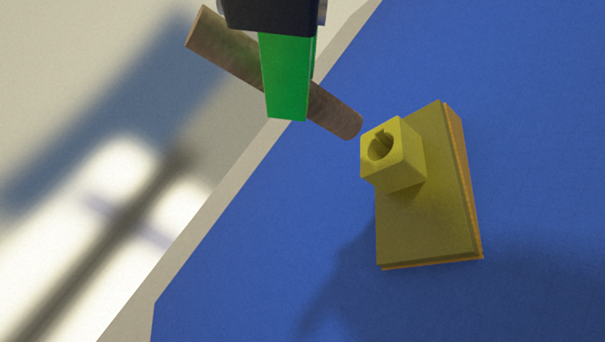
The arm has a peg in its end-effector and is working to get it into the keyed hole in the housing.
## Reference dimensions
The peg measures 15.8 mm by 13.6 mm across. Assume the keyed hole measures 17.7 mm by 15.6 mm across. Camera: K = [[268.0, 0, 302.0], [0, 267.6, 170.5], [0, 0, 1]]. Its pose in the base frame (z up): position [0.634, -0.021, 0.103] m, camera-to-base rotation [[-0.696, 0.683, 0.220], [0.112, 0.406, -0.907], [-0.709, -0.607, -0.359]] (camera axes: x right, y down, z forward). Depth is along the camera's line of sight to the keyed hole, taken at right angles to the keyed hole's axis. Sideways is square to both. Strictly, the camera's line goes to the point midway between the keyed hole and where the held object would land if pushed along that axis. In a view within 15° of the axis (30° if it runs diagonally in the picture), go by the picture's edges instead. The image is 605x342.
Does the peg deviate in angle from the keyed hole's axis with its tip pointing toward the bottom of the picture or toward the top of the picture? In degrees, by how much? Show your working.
Tip at [351, 126]
50 mm back along its center line: [257, 66]
If it were straight, that would be at [259, 55]
The difference has a component of 9.9 px toward the bottom of the picture
At about 2.87 px/mm, that's 9.9 / 2.87 = 3.4 mm
Its tail end leans asin(3.4 / 50) = 4° that way, so its tip points toward the top of the picture
=> 4 degrees up
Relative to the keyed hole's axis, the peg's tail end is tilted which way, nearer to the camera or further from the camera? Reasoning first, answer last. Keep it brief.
If it were straight, the peg would be seen about 58° from end-on
It's seen about 51° from end-on
Its tail end leans 58 - 51 = 7° nearer to the camera, so its tip points further from the camera
=> nearer
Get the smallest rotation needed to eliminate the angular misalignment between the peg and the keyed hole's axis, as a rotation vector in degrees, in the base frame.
[6, -4, 0]
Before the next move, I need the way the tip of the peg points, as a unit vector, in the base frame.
[-0.18, -0.29, -0.94]
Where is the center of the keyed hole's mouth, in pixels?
[379, 146]
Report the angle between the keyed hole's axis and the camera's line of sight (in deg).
50
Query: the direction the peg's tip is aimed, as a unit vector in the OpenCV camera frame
[0.76, 0.33, 0.56]
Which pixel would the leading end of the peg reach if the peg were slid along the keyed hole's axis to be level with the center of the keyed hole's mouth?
[378, 147]
